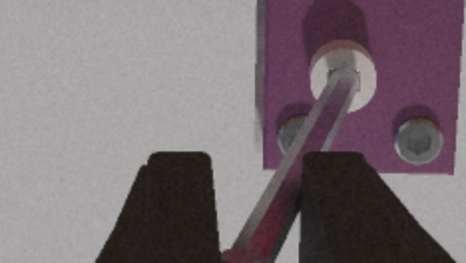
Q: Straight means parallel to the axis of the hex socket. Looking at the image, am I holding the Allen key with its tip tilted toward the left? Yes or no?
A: No
